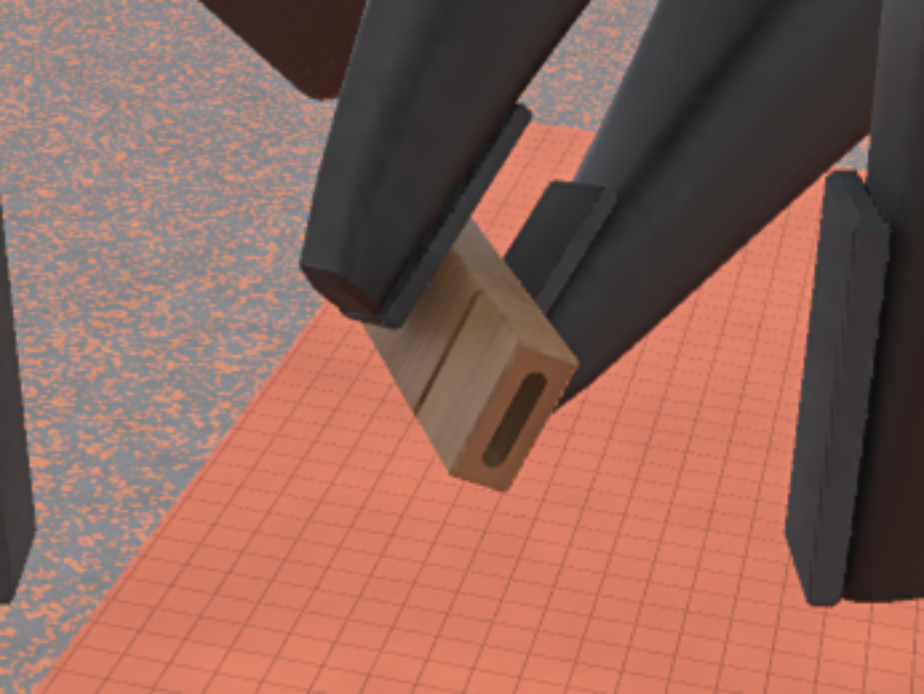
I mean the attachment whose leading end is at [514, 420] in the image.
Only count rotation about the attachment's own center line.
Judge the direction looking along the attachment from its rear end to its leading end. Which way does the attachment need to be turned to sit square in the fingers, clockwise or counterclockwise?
Counterclockwise

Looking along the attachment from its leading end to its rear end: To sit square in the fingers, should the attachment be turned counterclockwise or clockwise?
Clockwise

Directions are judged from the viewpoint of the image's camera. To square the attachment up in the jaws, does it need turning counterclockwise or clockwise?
Clockwise

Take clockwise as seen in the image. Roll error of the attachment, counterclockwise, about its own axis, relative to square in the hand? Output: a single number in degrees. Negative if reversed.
19
